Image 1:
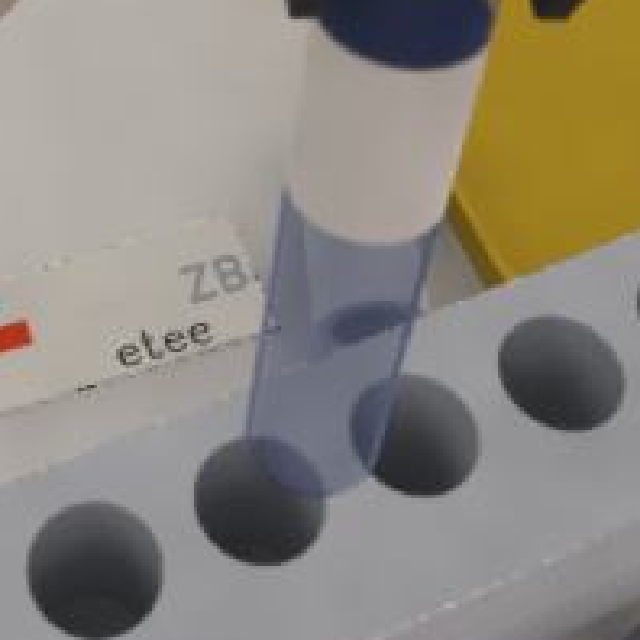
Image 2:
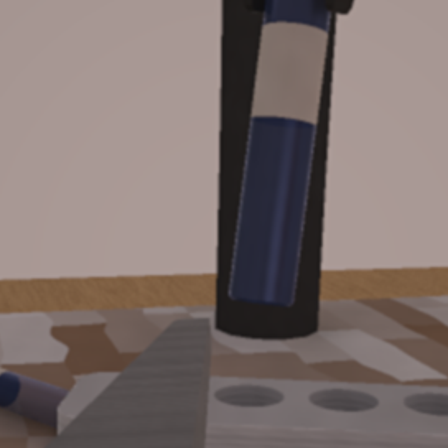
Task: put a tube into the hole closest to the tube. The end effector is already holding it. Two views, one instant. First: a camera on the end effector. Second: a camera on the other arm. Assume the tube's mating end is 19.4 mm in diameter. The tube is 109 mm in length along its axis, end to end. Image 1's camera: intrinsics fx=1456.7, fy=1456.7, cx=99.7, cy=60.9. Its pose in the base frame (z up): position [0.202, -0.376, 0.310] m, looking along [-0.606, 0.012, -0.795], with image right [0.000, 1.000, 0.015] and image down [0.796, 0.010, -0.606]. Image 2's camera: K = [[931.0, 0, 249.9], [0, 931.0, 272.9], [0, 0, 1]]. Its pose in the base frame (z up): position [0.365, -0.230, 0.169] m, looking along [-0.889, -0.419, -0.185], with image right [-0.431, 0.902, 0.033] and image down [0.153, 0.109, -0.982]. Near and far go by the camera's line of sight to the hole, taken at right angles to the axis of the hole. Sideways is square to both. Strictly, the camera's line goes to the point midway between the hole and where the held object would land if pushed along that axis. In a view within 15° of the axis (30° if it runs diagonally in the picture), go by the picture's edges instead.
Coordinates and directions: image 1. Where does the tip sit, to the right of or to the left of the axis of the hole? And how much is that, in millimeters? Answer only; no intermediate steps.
Right, 4.7 mm

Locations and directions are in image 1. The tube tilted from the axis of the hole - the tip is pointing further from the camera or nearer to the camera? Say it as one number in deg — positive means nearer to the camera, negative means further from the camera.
11

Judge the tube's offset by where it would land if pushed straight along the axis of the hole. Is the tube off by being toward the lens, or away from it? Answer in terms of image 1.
Toward the lens, 1.2 mm.

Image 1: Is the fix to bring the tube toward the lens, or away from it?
Away from the lens, 1.2 mm.

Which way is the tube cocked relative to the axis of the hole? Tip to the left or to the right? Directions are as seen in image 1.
Right

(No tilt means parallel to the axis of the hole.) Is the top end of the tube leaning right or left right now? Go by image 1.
Left

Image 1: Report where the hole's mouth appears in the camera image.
(259, 499)

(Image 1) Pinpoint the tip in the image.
(310, 440)

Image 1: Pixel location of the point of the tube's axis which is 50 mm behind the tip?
(360, 206)

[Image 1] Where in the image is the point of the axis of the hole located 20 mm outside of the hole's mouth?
(273, 450)

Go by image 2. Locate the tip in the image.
(260, 302)

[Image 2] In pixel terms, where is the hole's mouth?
(249, 395)

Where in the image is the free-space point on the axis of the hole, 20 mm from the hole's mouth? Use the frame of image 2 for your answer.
(251, 332)

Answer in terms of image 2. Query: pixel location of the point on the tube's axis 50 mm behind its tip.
(281, 135)

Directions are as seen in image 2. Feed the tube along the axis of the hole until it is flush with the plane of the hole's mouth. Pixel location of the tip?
(257, 400)

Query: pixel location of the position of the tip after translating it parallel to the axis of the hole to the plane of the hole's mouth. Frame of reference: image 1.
(285, 516)
